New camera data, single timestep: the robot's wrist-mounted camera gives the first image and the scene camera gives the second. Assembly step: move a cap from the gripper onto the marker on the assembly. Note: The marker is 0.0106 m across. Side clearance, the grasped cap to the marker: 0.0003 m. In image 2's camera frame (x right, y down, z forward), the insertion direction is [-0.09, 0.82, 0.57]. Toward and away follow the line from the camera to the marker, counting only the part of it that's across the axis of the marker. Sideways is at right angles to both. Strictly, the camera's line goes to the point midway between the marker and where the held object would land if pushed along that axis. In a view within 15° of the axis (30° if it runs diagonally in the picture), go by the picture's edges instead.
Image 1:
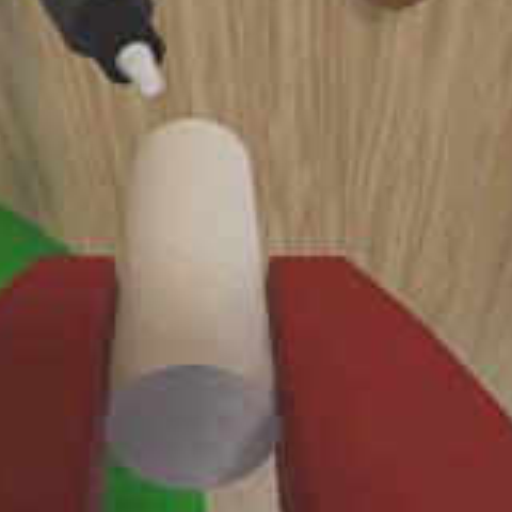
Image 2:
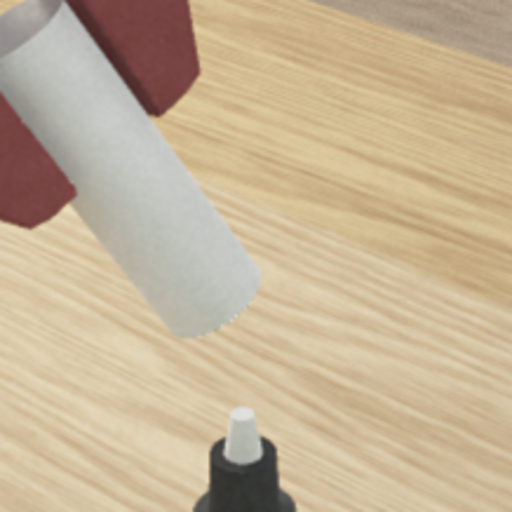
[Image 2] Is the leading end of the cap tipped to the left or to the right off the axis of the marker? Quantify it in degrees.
right, 31 degrees
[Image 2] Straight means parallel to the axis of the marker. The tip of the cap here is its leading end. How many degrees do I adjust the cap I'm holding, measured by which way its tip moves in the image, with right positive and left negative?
-31°
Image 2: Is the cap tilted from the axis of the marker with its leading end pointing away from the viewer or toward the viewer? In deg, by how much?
away, 1 degree
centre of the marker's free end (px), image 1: [152, 86]
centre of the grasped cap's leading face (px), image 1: [192, 171]
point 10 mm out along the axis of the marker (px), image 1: [181, 131]
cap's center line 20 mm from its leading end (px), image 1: [192, 262]
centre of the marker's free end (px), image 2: [242, 413]
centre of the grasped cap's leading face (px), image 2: [215, 301]
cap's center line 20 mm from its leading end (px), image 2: [129, 188]
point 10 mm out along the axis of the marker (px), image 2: [241, 354]
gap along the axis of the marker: 18.6 mm
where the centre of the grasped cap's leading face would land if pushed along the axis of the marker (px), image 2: [219, 415]
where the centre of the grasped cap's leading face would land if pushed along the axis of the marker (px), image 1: [135, 80]
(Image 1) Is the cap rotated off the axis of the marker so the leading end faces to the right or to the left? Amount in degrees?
right, 14 degrees
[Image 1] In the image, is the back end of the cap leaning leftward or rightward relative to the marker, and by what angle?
Leftward, 14°
